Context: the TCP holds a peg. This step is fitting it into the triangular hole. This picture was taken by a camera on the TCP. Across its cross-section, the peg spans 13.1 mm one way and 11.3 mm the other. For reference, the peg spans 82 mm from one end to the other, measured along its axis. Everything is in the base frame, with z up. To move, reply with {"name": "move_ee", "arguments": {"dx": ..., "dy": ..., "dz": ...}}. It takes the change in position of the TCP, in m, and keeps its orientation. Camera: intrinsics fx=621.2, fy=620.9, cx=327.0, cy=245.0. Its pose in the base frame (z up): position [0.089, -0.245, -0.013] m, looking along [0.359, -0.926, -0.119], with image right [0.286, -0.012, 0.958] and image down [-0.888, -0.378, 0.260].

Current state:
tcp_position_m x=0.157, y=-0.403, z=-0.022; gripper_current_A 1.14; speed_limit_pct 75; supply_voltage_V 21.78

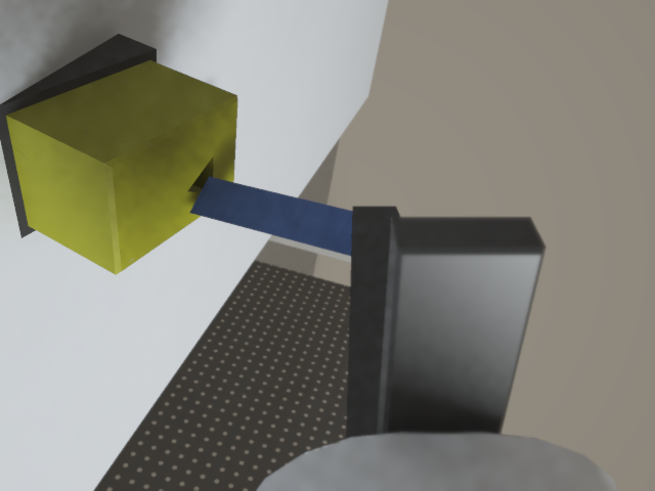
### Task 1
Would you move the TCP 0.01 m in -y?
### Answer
{"name": "move_ee", "arguments": {"dx": 0.000, "dy": -0.010, "dz": 0.000}}
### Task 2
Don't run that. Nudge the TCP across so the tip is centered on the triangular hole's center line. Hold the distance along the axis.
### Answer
{"name": "move_ee", "arguments": {"dx": 0.005, "dy": 0.002, "dz": 0.001}}
